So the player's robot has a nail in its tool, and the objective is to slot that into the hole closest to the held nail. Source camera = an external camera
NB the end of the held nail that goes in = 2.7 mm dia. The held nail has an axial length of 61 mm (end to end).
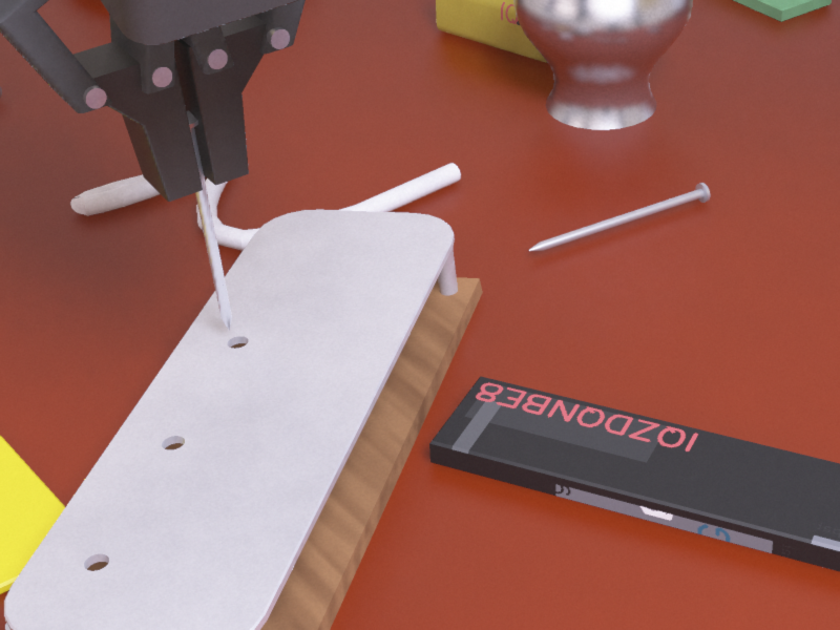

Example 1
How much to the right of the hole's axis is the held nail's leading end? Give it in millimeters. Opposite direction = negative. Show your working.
Tip at (229, 329), hole at (237, 342)
Gap along the axis ≈ 2.5 mm
Pushed straight in, it lands at (230, 337)
Its miss has a component of 5.9 px to the left
Scale that way ≈ 4.11 px/mm
Offset = 5.9 / 4.11 = 1.4 mm
Final answer: -1.4

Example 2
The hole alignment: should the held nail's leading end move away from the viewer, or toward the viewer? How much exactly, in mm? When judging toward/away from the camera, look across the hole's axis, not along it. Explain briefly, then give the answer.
Tip at (229, 329), hole at (237, 342)
Gap along the axis ≈ 2.5 mm
Pushed straight in, it lands at (230, 337)
Its miss has a component of 5.7 px away from the viewer
Scale that way ≈ 2.16 px/mm
Offset = 5.7 / 2.16 = 2.6 mm
Final answer: 2.6 mm toward

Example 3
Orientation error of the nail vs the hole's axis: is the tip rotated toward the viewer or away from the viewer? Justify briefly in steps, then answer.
If it were straight, the nail would be seen about 58° from end-on
It's seen about 51° from end-on
Its rear end leans 58 - 51 = 7° toward the viewer, so its tip points away from the viewer
Final answer: Away

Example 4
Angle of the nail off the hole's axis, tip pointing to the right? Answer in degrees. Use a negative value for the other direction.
0
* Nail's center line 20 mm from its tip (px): (215, 264)
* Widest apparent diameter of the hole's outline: 22 px
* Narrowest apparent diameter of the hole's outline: 11 px
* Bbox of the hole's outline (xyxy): [227, 336, 248, 348]
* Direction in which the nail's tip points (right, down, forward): [0.08, 0.77, 0.63]
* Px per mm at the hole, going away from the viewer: 2.2
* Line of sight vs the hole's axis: 58 deg
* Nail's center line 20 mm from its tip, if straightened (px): (214, 259)
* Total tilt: 7 deg
